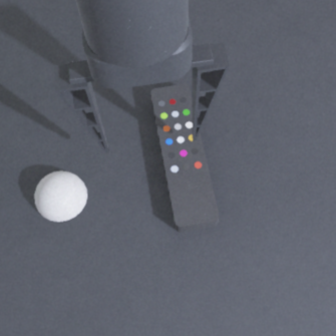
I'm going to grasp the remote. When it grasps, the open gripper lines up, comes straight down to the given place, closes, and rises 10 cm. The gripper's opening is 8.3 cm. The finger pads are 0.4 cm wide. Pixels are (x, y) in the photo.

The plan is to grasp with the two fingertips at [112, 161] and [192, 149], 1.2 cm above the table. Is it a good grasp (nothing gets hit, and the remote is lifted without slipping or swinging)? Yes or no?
No
